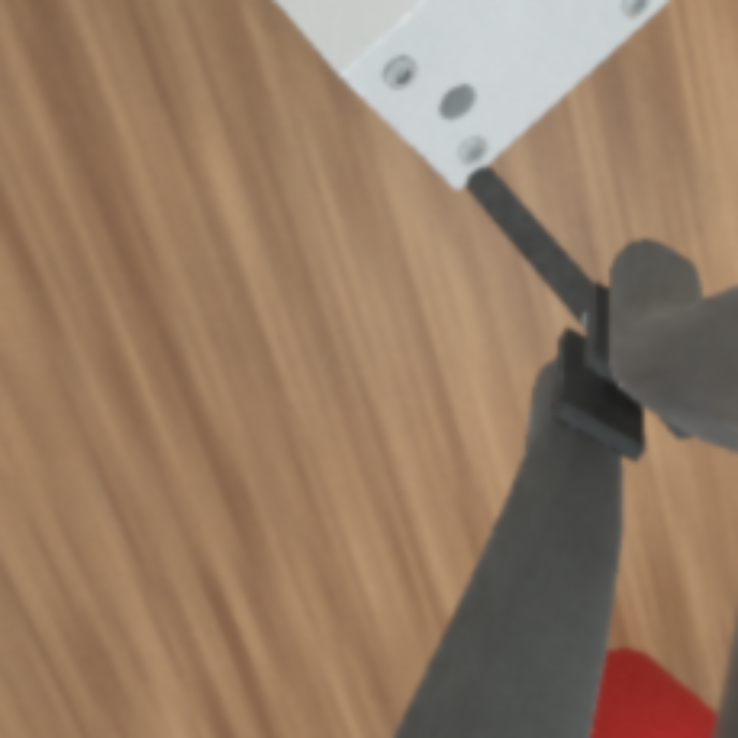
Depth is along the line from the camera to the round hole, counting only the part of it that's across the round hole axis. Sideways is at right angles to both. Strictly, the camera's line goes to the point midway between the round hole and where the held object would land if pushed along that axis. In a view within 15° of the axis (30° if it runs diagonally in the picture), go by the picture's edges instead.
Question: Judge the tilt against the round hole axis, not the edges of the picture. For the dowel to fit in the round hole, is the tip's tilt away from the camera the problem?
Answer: Yes
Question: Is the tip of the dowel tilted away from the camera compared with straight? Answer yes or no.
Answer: yes
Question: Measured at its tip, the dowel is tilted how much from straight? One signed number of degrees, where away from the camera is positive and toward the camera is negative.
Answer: +9°
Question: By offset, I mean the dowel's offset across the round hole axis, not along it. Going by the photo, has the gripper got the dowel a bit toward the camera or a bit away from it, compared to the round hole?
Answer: A bit toward the camera, 3.6 mm.
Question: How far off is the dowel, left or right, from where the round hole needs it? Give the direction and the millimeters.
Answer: 4.4 mm left
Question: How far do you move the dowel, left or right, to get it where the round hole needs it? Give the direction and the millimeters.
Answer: 4.4 mm right
